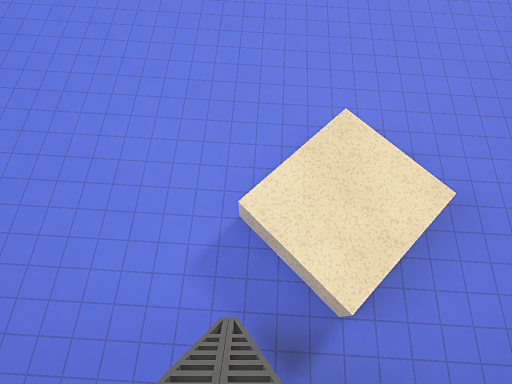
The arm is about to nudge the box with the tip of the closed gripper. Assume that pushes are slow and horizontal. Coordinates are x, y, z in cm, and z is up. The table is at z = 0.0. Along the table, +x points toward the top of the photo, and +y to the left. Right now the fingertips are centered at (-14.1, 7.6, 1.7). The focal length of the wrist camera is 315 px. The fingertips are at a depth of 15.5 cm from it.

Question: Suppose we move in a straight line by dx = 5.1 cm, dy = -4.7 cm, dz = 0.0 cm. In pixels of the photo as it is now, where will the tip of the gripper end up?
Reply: (317, 233)

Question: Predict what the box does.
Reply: It slides along with almost no turn.

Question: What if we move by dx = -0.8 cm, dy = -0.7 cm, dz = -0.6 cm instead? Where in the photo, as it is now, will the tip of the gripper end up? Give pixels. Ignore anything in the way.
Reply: (243, 350)

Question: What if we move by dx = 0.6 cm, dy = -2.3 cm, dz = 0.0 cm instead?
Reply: (275, 320)
